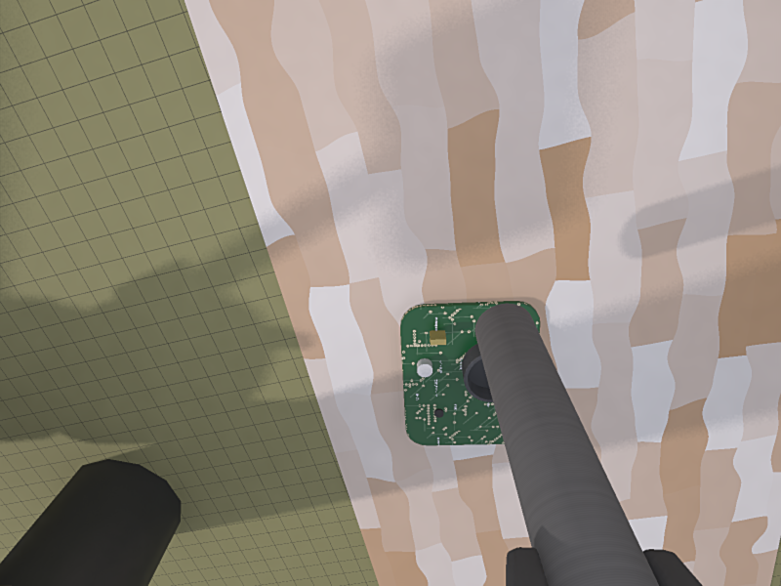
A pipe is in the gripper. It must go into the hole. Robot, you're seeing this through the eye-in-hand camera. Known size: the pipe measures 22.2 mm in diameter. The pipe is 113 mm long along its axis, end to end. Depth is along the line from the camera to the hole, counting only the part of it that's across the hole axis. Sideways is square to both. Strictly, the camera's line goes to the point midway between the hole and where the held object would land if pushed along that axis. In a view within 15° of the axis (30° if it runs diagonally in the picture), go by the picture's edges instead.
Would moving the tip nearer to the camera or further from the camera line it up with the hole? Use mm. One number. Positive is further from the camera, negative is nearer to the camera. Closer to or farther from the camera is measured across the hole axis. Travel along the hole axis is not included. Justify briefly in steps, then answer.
Tip at (504,328), hole at (494,378)
Gap along the axis ≈ 26.1 mm
Pushed straight in, it lands at (493,299)
Its miss has a component of 76.3 px nearer to the camera
Scale that way ≈ 1.9 px/mm
Offset = 76.3 / 1.9 = 40.2 mm
Answer: 40.2
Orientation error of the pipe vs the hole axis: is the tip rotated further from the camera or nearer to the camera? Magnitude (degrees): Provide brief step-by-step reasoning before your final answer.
If it were straight, the pipe would be seen about 31° from end-on
It's seen about 36° from end-on
Its rear end leans 36 - 31 = 5° further from the camera, so its tip points nearer to the camera
Answer: Nearer, 5°
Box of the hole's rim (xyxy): [467, 355, 521, 400]
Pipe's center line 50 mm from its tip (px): (538,423)
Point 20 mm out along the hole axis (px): (501,405)
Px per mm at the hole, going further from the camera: 1.8
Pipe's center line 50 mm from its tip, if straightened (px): (535,412)
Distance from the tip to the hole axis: 41.4 mm
